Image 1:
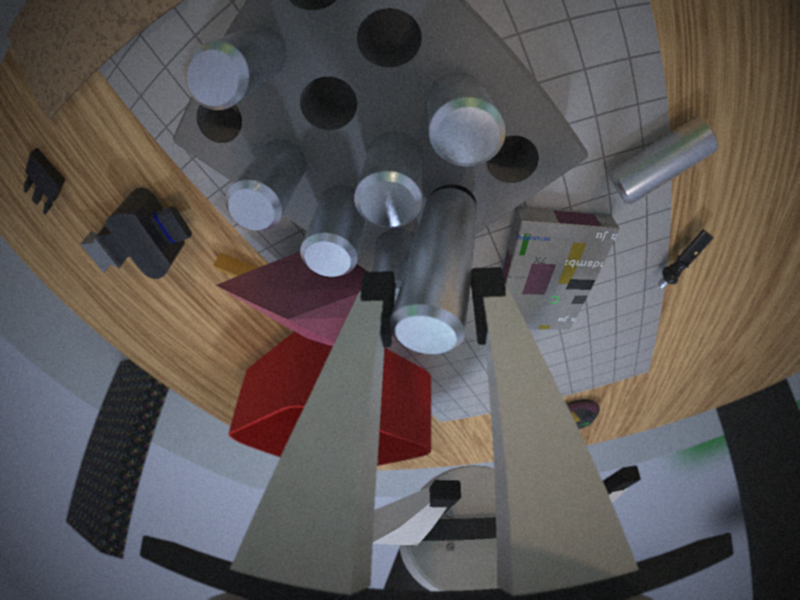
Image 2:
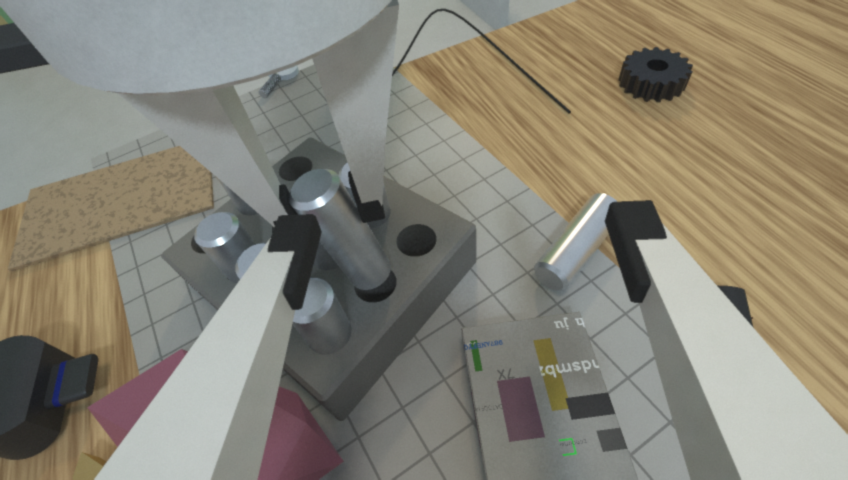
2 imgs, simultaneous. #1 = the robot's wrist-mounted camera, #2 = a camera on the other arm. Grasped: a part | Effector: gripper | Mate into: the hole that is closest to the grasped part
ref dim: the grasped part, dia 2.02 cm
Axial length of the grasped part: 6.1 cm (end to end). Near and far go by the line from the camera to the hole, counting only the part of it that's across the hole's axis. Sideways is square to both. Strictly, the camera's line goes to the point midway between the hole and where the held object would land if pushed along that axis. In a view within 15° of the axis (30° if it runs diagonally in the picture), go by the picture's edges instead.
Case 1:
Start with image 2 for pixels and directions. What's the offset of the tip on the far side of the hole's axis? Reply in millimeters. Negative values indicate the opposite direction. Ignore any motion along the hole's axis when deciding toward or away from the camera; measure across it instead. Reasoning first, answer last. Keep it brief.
Image 2: tip at (371, 273), hole at (375, 283)
Image 1: tip at (451, 208), hole at (451, 205)
Let g be the gap along the axis, d the offset away from image 2's camera, and s the offset to the right in image 2
s ≈ 0.1 mm
In image 2 it looks 5.2 mm out along the axis: 0.54 g + 0.84 d = 5.2
In image 1 it looks 1.0 mm out along the axis: 0.56 g - 0.82 d - 0.08 s = 1.0
Solving: g = 5.6 mm, d = 2.6 mm
Answer: 2.6
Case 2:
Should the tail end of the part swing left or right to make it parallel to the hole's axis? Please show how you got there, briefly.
Tip at (371, 273)
50 mm back along its center line: (325, 205)
If it were straight, that would be at (346, 202)
The difference has a component of 20.7 px left
At about 2.67 px/mm, that's 20.7 / 2.67 = 7.8 mm
Its tail end leans asin(7.8 / 50) = 9° that way, so its tip points right
Answer: Right
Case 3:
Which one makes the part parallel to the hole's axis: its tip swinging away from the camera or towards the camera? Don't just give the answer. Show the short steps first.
Tip at (371, 273)
50 mm back along its center line: (325, 205)
If it were straight, that would be at (346, 202)
The difference has a component of 6.1 px away from the camera
At about 1.91 px/mm, that's 6.1 / 1.91 = 3.2 mm
Its tail end leans asin(3.2 / 50) = 4° that way, so its tip points towards the camera
Answer: Away
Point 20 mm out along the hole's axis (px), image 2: (366, 260)
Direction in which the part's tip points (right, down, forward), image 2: [0.27, 0.58, 0.77]
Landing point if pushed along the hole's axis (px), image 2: (374, 279)
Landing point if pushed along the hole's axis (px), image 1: (450, 200)
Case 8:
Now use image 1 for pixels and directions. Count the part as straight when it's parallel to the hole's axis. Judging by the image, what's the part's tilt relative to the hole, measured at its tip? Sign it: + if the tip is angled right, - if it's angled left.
9°
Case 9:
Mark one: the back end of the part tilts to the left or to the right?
left
